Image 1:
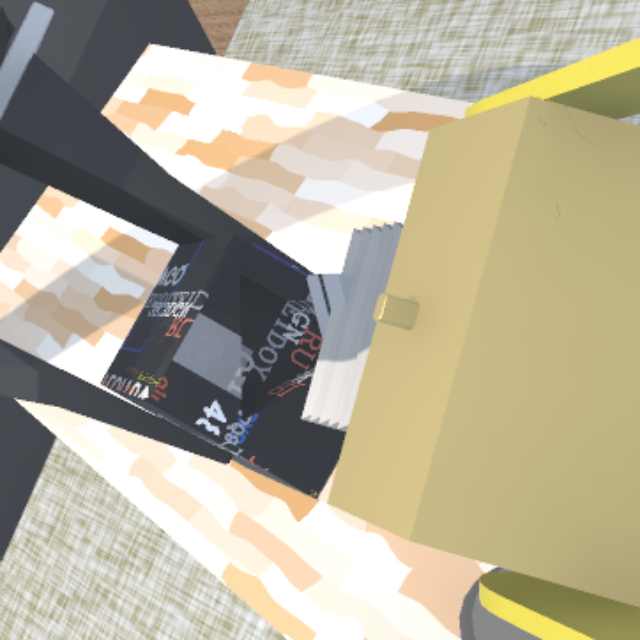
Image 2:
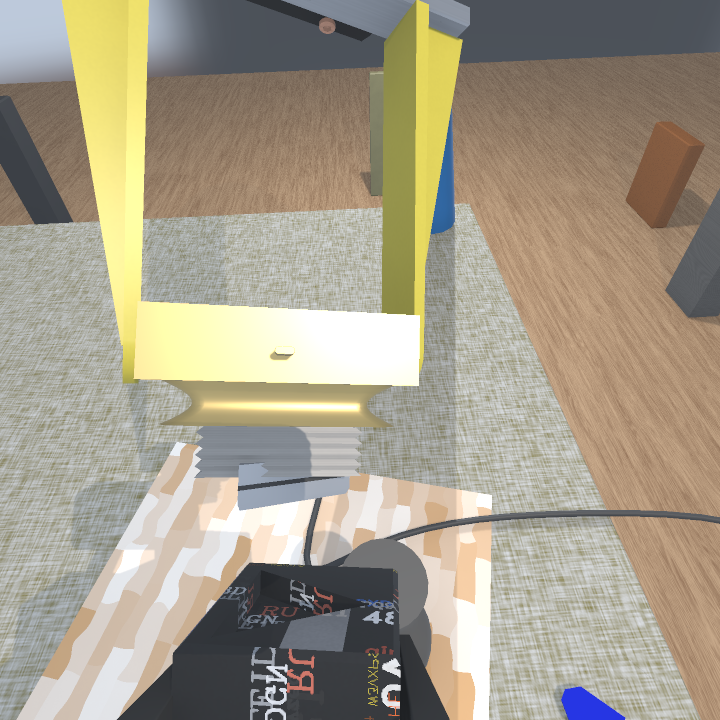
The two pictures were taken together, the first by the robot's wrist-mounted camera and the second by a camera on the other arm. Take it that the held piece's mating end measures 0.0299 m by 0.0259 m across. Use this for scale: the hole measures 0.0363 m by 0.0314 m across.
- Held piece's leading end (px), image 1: [367, 340]
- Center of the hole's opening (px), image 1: [286, 342]
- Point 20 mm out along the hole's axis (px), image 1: [348, 347]
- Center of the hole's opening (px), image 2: [282, 600]
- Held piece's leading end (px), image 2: [278, 494]
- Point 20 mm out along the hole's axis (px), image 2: [284, 515]
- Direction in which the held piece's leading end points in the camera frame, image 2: [-0.02, 1.00, -0.06]
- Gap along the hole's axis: 25.1 mm
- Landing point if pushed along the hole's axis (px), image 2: [275, 601]
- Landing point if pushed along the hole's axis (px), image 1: [286, 334]
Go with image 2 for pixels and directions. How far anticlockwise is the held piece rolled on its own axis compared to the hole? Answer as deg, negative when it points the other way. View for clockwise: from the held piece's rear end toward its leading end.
14
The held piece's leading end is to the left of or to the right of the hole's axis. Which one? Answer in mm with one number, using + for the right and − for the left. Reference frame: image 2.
-1.6
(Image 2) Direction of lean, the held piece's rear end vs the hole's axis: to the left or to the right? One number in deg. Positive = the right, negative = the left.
0
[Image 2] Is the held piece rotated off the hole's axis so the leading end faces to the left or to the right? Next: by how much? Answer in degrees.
0°
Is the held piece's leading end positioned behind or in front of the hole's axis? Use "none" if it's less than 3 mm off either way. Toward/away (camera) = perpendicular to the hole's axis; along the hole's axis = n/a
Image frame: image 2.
none
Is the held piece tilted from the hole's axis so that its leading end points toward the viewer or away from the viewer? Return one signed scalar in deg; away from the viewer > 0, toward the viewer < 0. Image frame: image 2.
1
